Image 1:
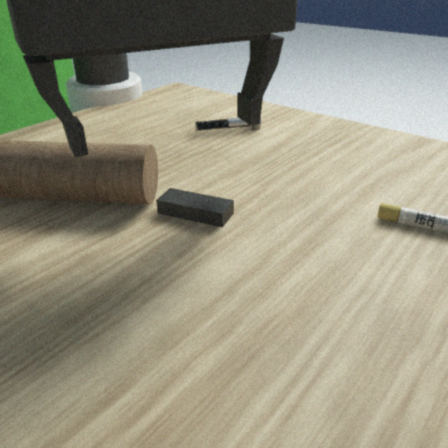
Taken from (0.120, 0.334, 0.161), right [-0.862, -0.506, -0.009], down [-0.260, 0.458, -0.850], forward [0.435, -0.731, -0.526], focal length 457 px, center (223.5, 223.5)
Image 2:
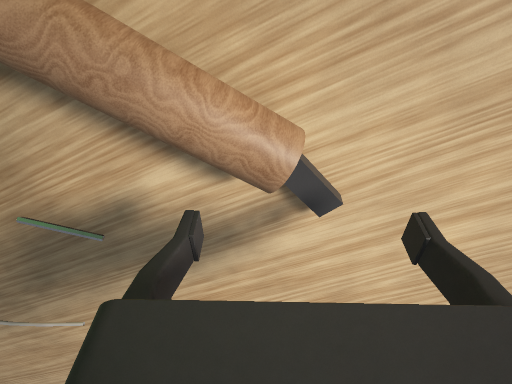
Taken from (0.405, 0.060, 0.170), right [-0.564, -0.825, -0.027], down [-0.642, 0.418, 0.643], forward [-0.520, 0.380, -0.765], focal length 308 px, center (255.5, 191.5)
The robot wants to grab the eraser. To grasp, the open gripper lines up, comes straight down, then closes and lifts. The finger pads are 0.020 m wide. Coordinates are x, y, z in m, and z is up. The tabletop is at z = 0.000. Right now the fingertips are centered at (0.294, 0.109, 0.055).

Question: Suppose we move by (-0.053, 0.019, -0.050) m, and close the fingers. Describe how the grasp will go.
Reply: The fingers miss it, and close on air.

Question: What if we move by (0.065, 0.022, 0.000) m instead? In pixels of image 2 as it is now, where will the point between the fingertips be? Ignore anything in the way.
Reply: (188, 158)

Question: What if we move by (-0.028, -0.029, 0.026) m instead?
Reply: (390, 275)

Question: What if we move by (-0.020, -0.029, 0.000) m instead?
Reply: (370, 226)

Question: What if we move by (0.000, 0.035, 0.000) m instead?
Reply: (249, 247)
